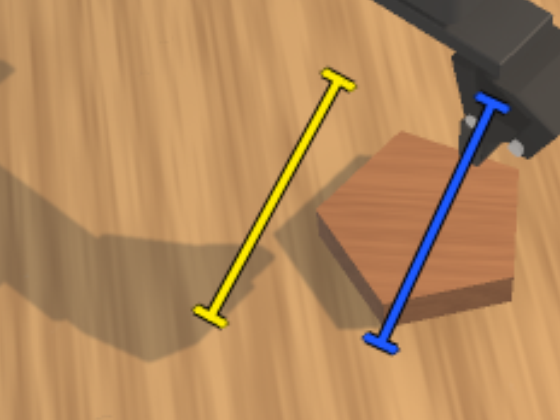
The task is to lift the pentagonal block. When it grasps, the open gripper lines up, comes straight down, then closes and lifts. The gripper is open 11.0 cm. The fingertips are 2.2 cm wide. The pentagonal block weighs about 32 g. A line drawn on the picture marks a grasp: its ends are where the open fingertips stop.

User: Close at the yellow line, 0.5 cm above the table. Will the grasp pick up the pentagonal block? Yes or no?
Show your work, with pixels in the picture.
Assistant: Open fingertips: [210, 316] and [338, 79]
Way in: clear.
Between the pads: nothing. They close 0.8 cm to the side of it.
Answer: No
